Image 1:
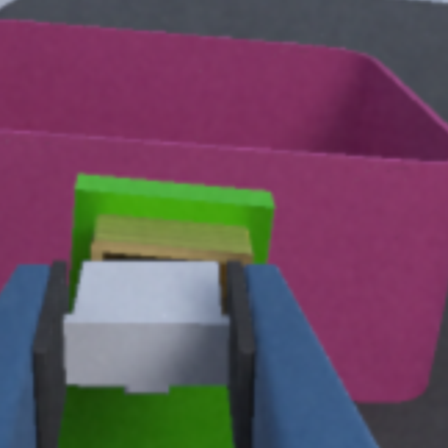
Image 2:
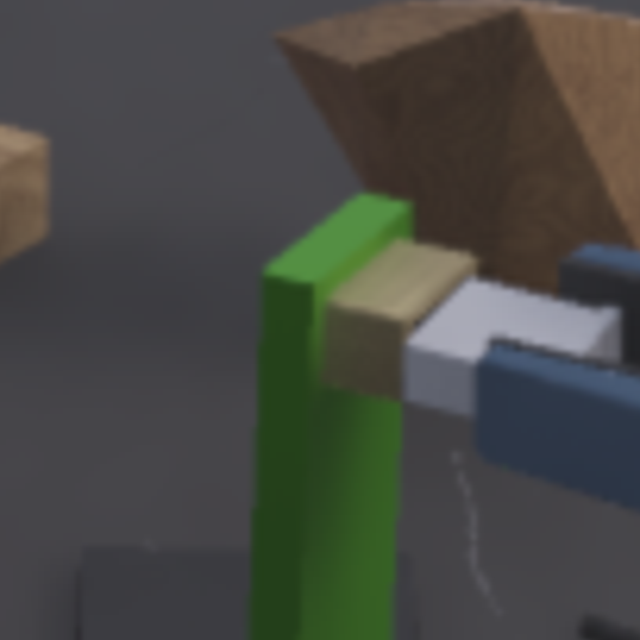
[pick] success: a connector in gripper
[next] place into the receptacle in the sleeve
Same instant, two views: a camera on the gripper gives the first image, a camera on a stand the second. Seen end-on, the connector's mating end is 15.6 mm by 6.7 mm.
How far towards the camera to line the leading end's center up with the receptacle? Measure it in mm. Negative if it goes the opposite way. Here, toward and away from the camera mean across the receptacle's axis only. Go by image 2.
-1.9

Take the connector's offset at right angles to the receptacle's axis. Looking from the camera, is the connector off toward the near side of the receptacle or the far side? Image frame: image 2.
Near side

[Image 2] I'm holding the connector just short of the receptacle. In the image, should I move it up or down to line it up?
up

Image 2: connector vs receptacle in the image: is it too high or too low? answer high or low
low

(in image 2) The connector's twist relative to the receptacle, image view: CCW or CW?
CCW

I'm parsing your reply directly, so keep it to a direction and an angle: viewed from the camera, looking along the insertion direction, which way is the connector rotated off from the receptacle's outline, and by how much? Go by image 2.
counterclockwise 5°

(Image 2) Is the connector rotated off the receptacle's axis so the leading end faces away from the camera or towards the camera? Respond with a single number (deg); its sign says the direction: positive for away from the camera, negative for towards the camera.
0
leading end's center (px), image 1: [151, 286]
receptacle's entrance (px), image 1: [169, 287]
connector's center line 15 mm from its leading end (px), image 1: [147, 342]
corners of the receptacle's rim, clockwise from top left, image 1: [103, 251], [241, 264], [233, 321], [98, 309]
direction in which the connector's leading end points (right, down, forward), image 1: [0.01, -0.42, 0.91]
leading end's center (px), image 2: [434, 338]
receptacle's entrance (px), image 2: [440, 329]
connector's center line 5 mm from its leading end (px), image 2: [477, 348]
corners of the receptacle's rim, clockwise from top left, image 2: [410, 325], [473, 271], [469, 334], [407, 390]
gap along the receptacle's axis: 0.3 mm
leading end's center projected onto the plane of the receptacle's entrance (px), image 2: [432, 337]
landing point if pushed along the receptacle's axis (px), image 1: [151, 286]
